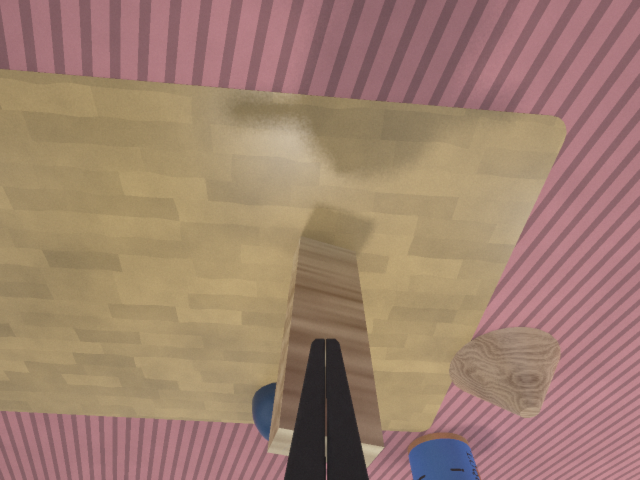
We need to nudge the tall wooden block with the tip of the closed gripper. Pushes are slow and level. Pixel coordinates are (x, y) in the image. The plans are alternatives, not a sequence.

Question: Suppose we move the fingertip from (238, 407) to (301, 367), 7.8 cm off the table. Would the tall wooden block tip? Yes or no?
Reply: Yes

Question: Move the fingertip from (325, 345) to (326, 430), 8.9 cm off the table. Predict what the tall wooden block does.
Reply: It starts to tip over.
